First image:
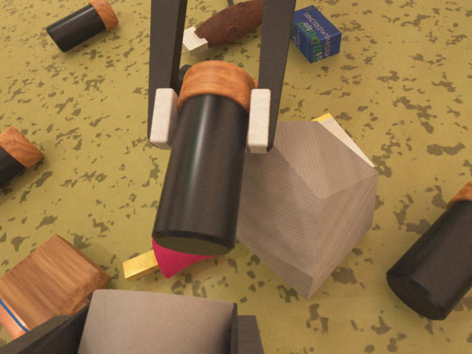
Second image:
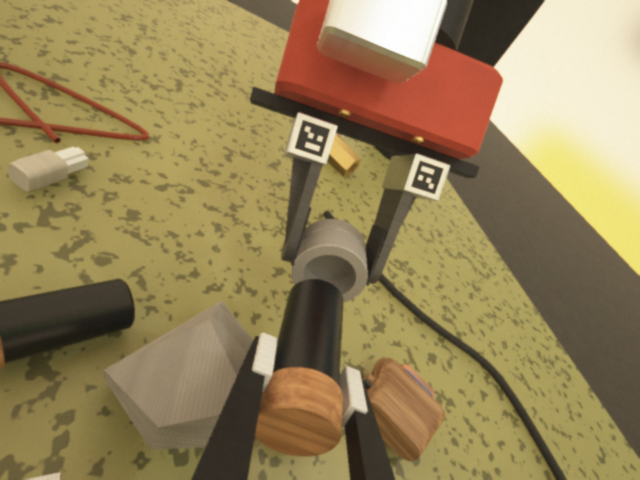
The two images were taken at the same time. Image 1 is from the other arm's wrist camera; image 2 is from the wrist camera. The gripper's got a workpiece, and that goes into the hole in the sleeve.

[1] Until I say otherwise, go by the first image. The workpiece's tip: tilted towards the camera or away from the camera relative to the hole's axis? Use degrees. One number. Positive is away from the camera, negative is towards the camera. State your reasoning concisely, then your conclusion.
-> Tip at [192, 247]
50 mm back along its center line: [216, 106]
If it were straight, that would be at [212, 105]
The difference has a component of 0.3 px away from the camera
At about 1.76 px/mm, that's 0.3 / 1.76 = 0.2 mm
Its rear end leans asin(0.2 / 50) = 0° that way
So: 0
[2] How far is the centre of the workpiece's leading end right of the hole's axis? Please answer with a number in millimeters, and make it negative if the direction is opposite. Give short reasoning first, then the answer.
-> Tip at [192, 247], hole at [166, 297]
Gap along the axis ≈ 14.0 mm
Pushed straight in, it lands at [185, 300]
Its miss has a component of 18.9 px right
Scale that way ≈ 3.87 px/mm
Offset = 18.9 / 3.87 = 4.9 mm
So: 4.9
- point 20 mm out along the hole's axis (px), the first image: [178, 222]
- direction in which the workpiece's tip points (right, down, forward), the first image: [-0.11, 0.90, -0.43]
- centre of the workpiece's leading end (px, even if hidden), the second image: [316, 298]
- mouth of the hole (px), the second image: [329, 276]
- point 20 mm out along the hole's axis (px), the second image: [327, 307]
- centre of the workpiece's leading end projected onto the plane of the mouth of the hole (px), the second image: [318, 278]
